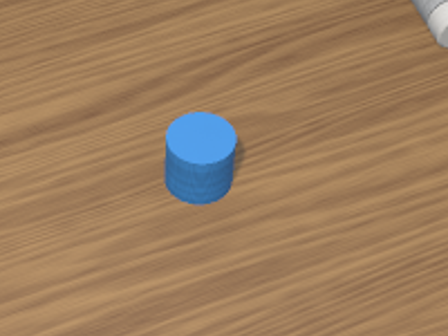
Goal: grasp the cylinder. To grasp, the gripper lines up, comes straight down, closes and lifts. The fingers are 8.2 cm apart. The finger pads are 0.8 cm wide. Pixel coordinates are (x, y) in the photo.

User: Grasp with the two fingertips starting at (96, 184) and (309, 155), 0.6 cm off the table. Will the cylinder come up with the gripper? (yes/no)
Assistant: yes
